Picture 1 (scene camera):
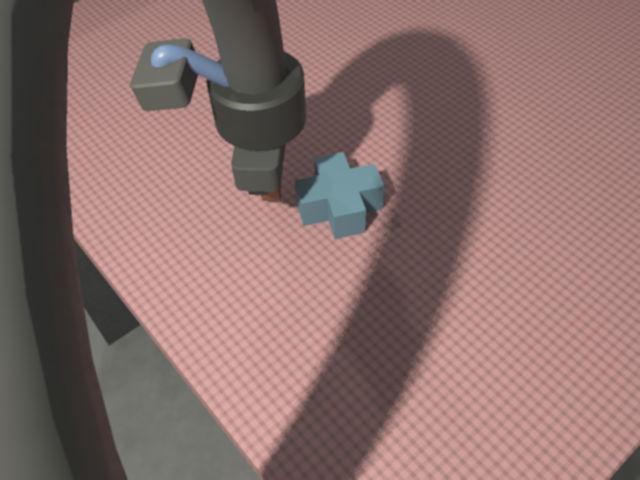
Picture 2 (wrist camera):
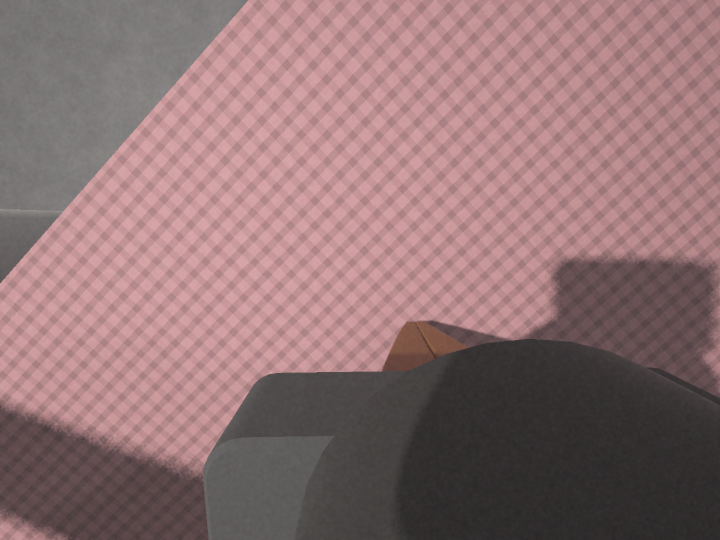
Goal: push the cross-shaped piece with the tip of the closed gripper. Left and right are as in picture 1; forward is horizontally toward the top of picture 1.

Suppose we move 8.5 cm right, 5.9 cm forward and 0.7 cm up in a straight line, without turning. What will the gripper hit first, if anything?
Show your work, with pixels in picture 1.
Path of the gripper's tip: (272, 198) to (363, 144)
Height above the table: 0.9 cm to 1.6 cm
After 1.8 cm, a finger hits the cross-shaped piece at (294, 180).
Answer: The cross-shaped piece
